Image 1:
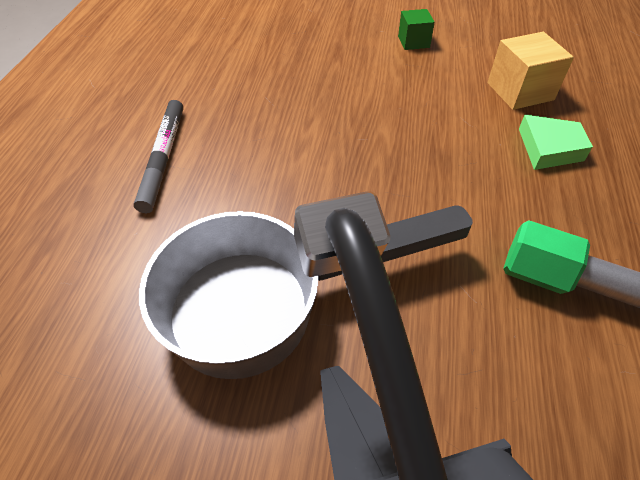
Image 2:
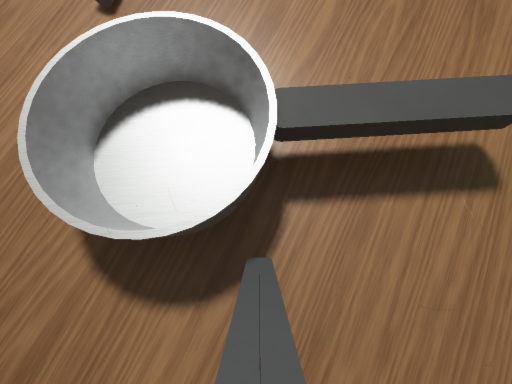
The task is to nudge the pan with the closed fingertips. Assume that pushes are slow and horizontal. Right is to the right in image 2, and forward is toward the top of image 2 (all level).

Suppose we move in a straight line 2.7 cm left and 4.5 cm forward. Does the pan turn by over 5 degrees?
No.

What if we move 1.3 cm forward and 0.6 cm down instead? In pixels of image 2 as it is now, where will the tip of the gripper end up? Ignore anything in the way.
[259, 237]

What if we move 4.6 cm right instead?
[349, 260]
